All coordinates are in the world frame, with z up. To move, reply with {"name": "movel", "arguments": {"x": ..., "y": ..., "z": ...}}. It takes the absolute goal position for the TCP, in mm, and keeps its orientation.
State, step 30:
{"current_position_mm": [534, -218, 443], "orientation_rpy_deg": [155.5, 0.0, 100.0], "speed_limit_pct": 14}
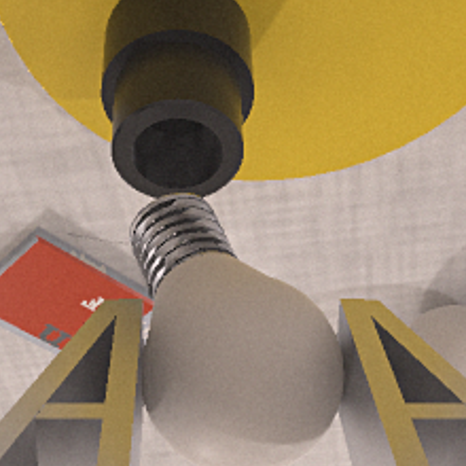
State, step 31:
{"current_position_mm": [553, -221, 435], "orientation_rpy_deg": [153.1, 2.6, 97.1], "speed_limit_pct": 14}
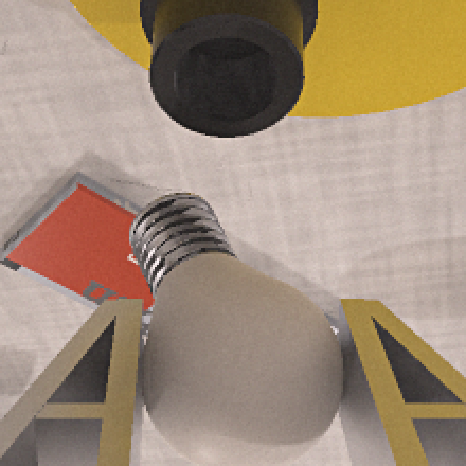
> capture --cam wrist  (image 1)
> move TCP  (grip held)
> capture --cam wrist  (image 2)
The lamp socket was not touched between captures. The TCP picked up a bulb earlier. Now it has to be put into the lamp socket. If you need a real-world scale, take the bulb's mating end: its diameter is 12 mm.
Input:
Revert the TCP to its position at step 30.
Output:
{"name": "movel", "arguments": {"x": 534, "y": -218, "z": 443}}
